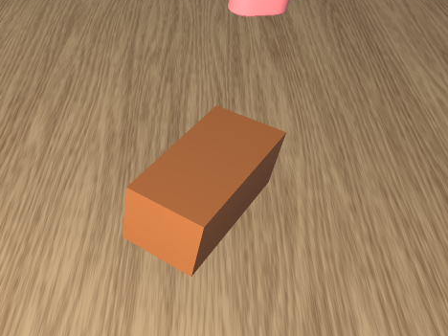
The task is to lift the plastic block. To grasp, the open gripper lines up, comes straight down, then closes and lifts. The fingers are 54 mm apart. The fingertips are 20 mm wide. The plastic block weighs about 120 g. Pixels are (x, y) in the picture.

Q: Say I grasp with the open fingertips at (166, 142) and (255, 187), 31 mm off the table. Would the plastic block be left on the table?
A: No.
